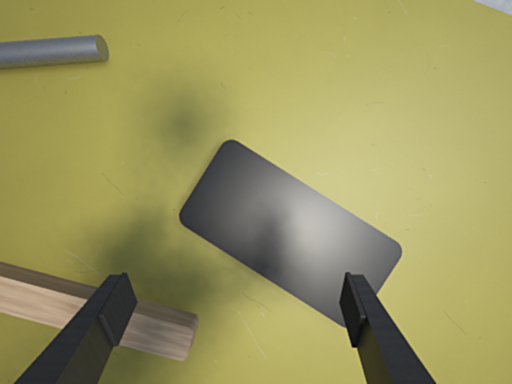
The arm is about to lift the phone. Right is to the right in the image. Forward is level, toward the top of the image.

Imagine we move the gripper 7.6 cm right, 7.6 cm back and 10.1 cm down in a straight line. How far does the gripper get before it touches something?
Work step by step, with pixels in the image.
Path of the gripper's tip: (236, 287) to (350, 340)
Height above the table: 11.9 cm to 1.8 cm
Nothing is in the way.
Answer: All the way
